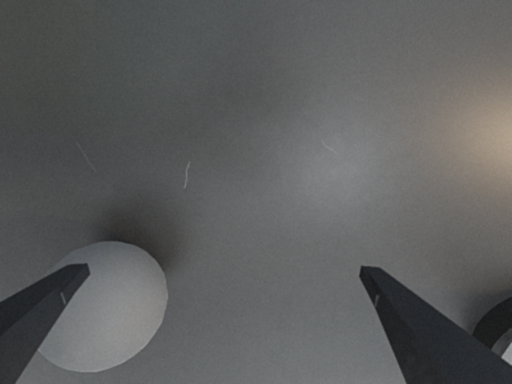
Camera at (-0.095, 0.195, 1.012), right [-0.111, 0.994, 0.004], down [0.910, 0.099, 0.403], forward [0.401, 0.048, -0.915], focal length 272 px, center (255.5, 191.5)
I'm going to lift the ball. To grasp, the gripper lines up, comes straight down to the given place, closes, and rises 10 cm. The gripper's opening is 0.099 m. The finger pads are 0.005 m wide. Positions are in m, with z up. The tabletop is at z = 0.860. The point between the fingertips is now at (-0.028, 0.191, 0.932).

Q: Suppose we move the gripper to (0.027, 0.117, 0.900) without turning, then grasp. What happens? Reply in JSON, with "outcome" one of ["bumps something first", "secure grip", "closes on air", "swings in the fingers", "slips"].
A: {"outcome": "secure grip"}
